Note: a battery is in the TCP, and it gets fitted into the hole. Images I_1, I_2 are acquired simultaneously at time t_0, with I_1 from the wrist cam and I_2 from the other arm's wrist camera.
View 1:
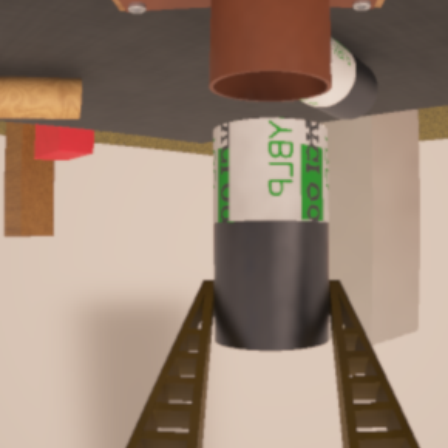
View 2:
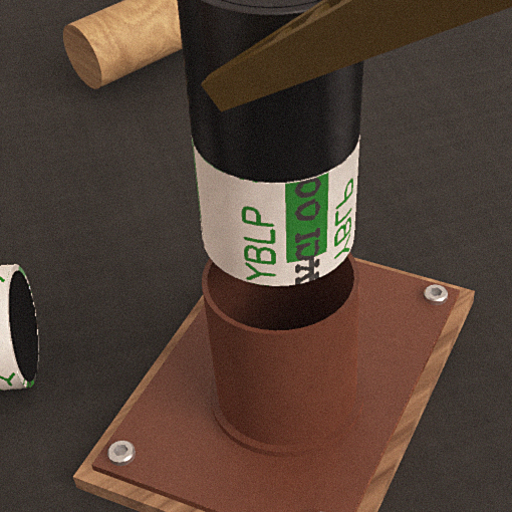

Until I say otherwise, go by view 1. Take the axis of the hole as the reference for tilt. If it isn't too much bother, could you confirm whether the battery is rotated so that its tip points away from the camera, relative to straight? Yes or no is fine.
Yes
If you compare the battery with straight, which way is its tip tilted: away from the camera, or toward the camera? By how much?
Away from the camera, 2 degrees
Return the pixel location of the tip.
(270, 130)
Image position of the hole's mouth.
(270, 87)
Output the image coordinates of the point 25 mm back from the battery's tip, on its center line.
(271, 215)
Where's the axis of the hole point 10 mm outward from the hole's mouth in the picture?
(270, 120)
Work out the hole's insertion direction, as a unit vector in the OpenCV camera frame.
[0.00, -1.00, -0.05]
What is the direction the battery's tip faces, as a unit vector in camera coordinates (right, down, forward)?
[-0.01, -1.00, -0.02]
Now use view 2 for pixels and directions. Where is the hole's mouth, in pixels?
(280, 277)
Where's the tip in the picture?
(278, 233)
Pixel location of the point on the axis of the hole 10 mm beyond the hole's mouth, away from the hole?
(278, 243)
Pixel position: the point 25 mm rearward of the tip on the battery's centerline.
(276, 138)
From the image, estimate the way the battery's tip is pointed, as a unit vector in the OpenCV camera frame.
[-0.01, 0.63, 0.78]
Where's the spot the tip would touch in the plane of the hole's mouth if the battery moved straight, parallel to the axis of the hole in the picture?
(280, 276)
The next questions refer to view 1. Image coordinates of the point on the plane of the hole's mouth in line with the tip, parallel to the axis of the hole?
(270, 87)
